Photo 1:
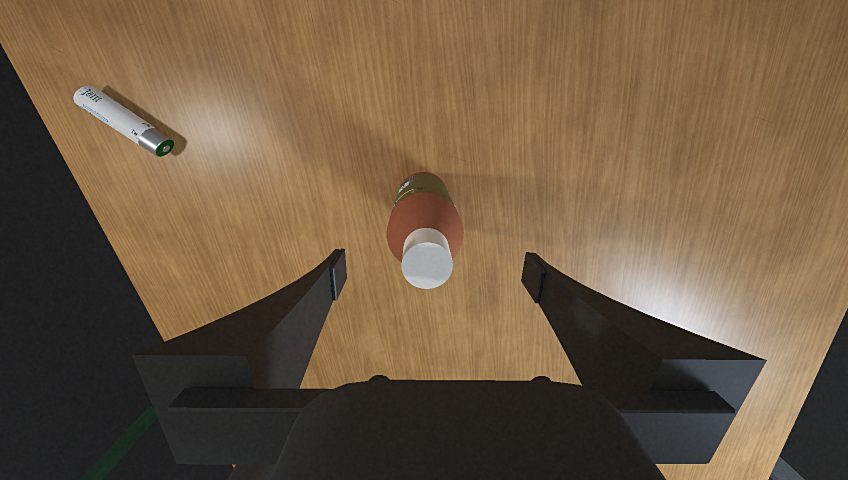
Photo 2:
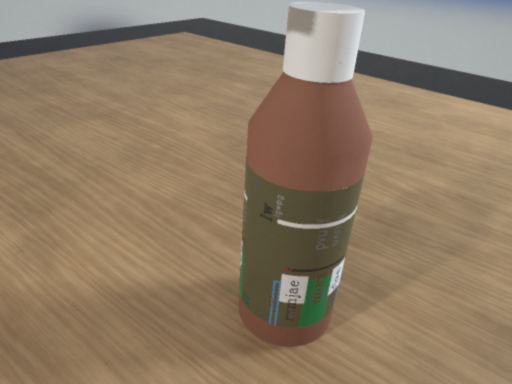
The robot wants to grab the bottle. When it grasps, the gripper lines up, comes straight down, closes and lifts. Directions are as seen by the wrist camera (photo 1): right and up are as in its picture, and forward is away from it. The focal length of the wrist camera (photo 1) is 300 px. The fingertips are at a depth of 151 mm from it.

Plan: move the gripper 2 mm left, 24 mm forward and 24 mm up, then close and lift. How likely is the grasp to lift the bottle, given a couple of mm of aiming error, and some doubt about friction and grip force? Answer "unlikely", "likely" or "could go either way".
unlikely
